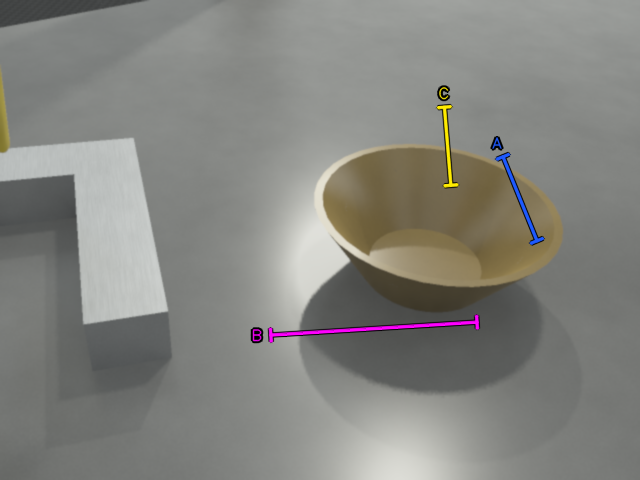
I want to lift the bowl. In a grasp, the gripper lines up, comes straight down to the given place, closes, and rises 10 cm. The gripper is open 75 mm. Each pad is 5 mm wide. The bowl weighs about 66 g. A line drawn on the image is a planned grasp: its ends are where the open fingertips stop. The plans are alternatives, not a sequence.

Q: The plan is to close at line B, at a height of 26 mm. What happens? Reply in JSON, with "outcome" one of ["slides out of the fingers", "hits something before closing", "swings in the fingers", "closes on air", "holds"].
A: {"outcome": "closes on air"}

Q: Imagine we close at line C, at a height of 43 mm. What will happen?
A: The fingers miss it, and close on air.
